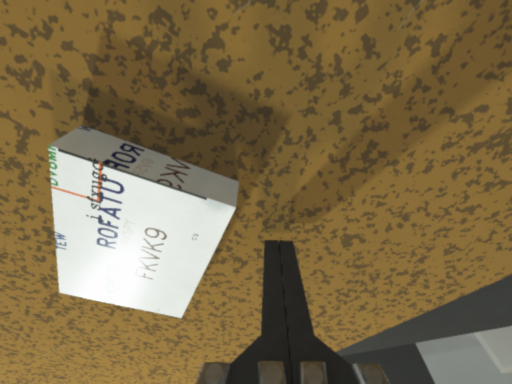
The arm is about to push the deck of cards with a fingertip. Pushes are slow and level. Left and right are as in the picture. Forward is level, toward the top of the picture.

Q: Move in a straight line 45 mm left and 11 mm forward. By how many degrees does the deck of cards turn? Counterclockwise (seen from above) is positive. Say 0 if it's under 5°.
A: 19

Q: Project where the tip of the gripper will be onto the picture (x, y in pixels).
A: (171, 232)

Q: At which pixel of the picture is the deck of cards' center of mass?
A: (141, 241)

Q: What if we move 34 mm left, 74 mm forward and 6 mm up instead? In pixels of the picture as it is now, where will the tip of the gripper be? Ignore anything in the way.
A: (155, 65)

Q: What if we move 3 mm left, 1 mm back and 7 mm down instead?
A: (270, 241)
